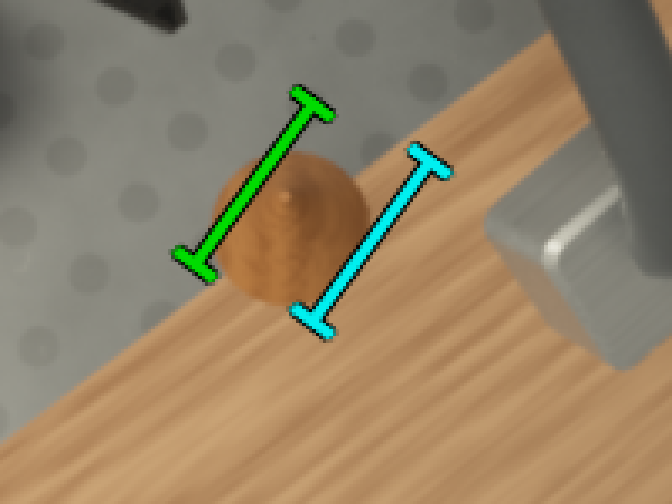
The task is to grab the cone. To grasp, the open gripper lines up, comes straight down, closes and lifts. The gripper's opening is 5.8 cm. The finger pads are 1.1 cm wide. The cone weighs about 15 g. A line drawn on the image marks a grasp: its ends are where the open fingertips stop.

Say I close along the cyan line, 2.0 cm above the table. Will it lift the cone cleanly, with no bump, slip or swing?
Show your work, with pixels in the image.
Open fingertips: (312, 321) and (429, 161)
Way in: clear.
Between the pads: nothing. They close 0.7 cm to the side of it.
Answer: No.
